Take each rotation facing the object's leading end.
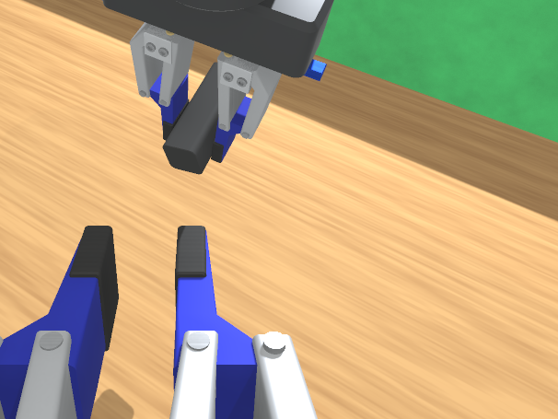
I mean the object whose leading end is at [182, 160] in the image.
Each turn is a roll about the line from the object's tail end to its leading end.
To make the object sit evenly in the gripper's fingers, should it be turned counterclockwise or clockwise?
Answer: clockwise
